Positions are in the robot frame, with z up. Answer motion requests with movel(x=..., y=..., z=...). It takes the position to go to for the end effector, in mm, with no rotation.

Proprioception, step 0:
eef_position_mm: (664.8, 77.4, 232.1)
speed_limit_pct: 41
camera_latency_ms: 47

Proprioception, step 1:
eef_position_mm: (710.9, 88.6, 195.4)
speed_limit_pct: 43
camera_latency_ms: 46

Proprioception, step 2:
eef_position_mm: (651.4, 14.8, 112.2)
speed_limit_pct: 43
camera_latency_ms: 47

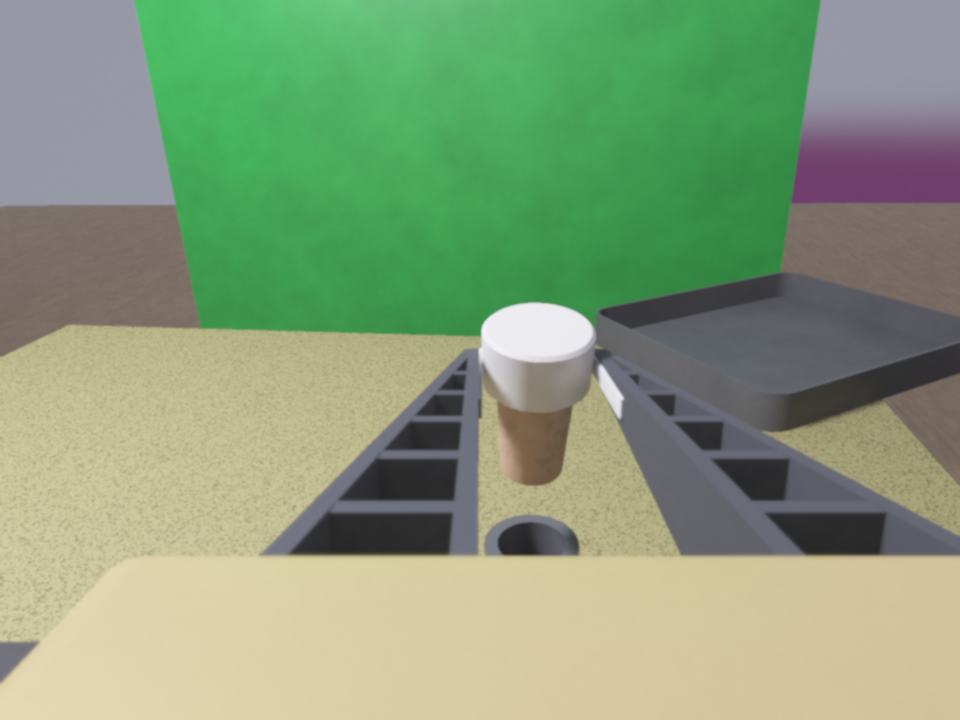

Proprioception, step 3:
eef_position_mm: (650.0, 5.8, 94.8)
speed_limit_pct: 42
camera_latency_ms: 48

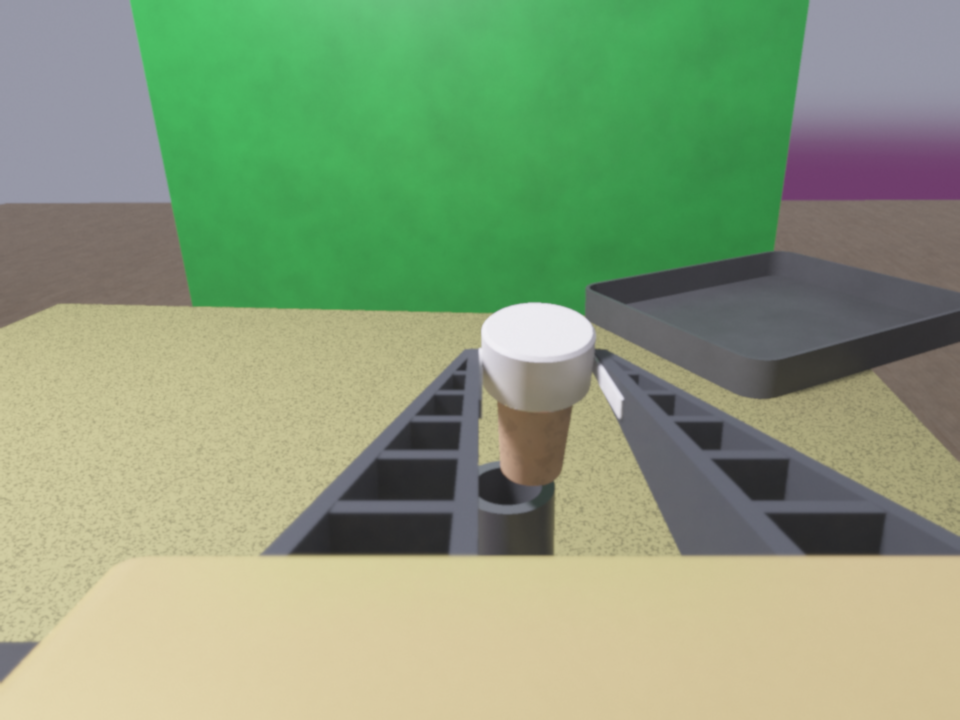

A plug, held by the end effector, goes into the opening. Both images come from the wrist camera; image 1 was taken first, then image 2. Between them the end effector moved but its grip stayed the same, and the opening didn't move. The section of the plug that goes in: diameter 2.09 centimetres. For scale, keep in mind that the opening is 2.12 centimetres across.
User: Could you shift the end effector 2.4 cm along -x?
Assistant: movel(x=626.0, y=5.8, z=94.8)
